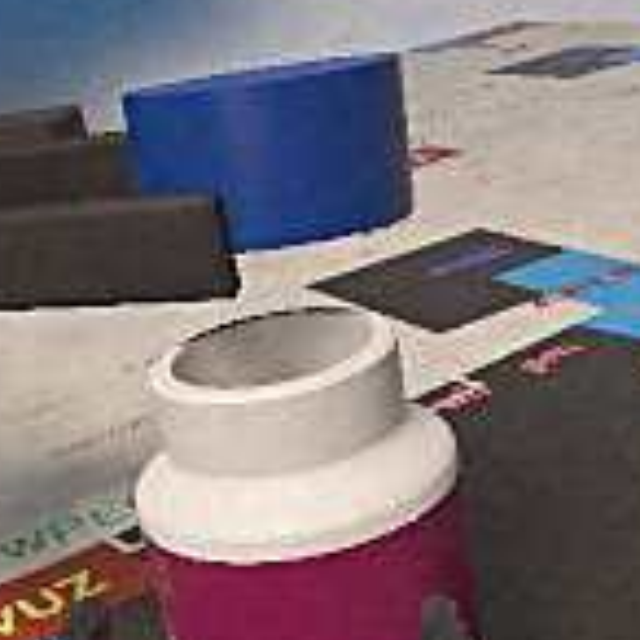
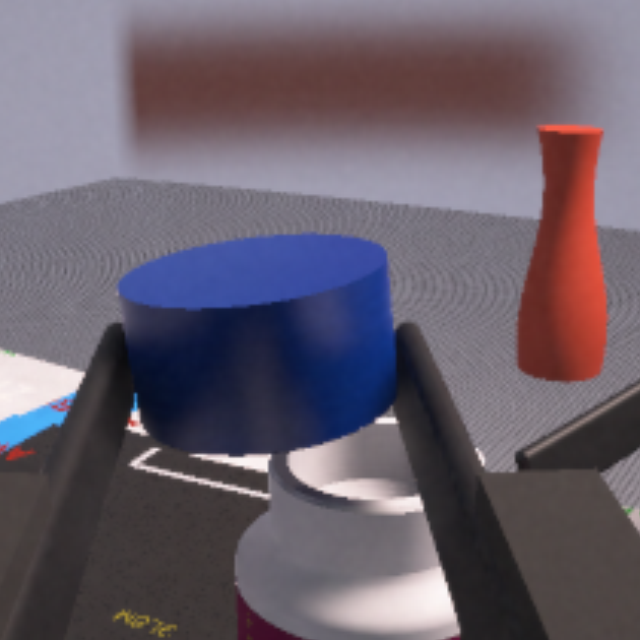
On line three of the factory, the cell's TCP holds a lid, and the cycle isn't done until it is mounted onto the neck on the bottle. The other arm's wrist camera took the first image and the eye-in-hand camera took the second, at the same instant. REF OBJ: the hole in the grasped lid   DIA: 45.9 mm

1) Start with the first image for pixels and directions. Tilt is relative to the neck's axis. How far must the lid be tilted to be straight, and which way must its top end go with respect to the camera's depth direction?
5 degrees, top end toward the camera

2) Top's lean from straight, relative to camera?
5° away from the camera.

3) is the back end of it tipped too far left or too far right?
right

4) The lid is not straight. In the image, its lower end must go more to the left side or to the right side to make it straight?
right

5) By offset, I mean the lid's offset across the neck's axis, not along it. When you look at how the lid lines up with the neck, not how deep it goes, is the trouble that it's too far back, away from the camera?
Yes

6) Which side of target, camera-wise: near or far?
Far.
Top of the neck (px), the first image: (271, 348)
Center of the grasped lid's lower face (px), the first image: (280, 225)
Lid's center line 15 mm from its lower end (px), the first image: (269, 140)
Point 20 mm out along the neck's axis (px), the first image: (249, 236)
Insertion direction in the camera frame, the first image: [0.18, 0.87, 0.46]
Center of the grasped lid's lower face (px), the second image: (268, 399)
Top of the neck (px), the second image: (376, 458)
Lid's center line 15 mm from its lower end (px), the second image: (259, 325)
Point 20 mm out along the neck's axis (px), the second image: (377, 365)
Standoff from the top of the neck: 15.6 mm
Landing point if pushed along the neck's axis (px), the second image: (270, 473)
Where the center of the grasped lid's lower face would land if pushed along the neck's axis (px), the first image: (295, 307)

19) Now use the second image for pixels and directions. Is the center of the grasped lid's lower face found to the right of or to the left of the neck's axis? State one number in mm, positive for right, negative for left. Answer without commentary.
-21.1

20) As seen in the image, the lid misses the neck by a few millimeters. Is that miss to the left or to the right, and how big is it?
To the left, 21.1 mm
